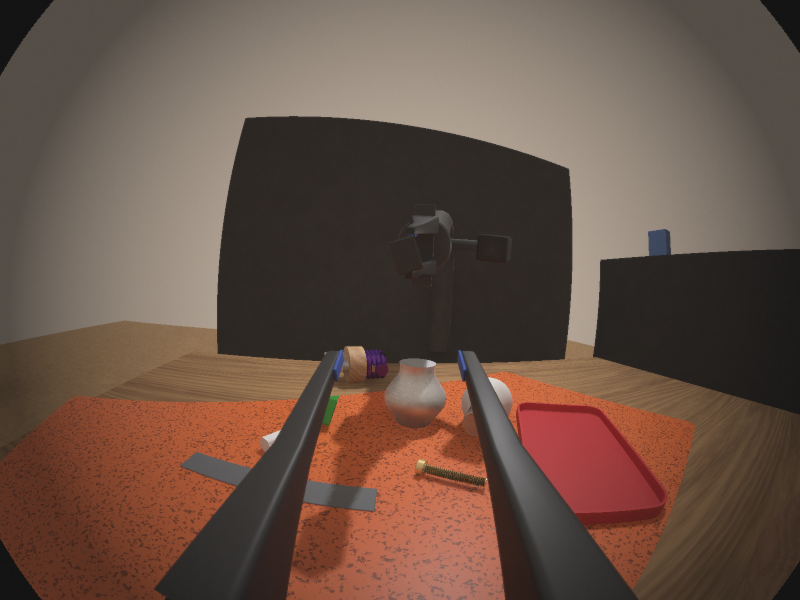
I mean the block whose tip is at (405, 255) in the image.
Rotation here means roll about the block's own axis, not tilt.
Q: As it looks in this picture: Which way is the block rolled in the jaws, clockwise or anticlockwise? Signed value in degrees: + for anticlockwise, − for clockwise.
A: 20
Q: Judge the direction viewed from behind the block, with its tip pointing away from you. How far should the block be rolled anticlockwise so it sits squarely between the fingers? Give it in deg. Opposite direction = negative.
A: 20
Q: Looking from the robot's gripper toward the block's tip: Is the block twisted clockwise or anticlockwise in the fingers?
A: clockwise
